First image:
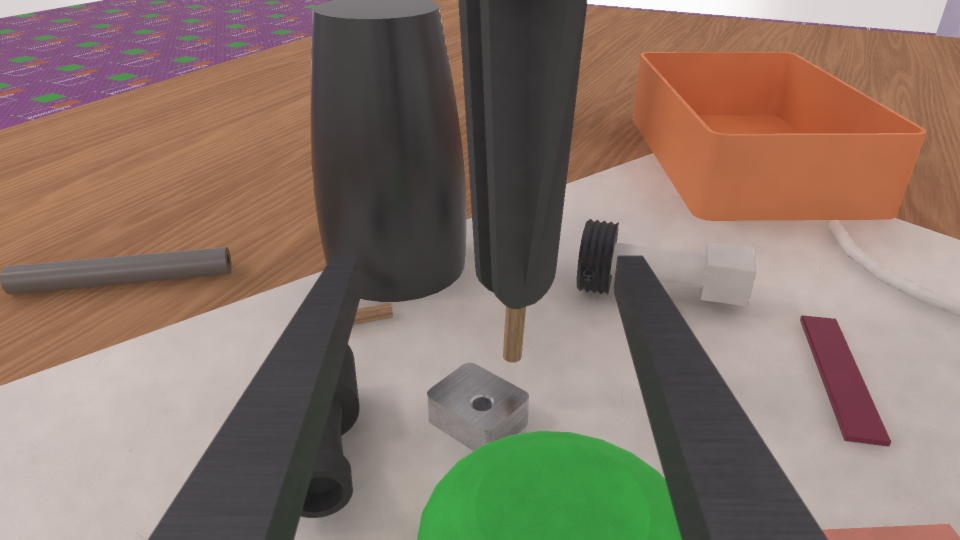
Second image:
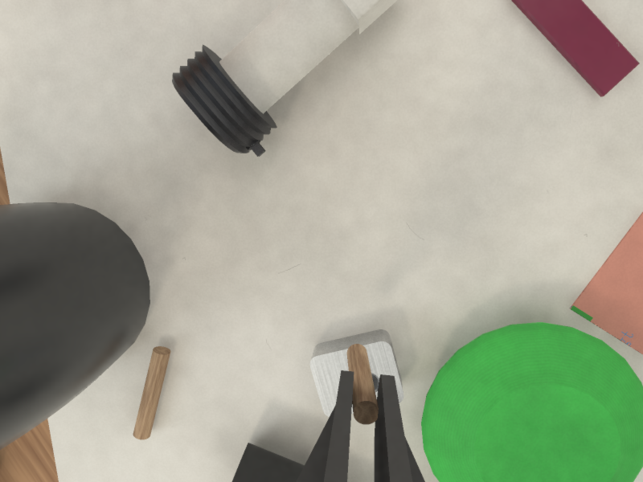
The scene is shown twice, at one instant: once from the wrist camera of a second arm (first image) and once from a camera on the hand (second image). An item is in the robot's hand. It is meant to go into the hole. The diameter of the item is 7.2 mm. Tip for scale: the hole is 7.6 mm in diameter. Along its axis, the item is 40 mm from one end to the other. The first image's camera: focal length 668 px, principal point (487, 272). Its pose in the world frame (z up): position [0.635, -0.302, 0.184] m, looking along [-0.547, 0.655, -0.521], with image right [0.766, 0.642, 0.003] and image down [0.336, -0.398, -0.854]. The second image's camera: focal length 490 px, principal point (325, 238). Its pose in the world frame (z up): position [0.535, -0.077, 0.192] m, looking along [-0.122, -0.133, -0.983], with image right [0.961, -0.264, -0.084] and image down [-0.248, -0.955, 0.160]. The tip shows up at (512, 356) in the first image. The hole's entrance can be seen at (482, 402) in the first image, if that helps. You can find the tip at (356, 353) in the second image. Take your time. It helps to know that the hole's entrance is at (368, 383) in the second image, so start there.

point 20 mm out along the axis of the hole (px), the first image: (481, 360)
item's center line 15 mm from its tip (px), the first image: (514, 325)
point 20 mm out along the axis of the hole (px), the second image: (368, 409)
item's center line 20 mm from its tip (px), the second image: (360, 379)
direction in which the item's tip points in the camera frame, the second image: [0.00, -0.18, 0.98]
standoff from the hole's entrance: 11.5 mm
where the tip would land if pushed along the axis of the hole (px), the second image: (357, 341)
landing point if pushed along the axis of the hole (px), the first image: (511, 379)
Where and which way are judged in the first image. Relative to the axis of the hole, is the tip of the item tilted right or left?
left
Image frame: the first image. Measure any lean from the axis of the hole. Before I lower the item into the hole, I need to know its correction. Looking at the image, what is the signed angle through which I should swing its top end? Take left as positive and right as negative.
2°
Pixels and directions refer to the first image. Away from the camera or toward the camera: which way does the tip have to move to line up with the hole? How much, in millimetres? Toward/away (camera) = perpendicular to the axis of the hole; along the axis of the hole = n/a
toward, 13.5 mm
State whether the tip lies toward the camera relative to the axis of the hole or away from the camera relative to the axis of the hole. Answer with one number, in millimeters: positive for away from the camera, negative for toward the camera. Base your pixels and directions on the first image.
13.5
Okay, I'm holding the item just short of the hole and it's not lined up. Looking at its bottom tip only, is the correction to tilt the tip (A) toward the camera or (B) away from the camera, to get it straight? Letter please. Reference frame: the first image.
A
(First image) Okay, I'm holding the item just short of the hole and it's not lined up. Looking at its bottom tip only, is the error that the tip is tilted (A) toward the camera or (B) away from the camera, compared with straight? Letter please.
B
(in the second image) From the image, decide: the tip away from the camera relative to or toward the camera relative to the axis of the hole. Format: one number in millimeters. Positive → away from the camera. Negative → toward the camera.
-16.9
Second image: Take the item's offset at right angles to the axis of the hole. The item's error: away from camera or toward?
Toward the camera.
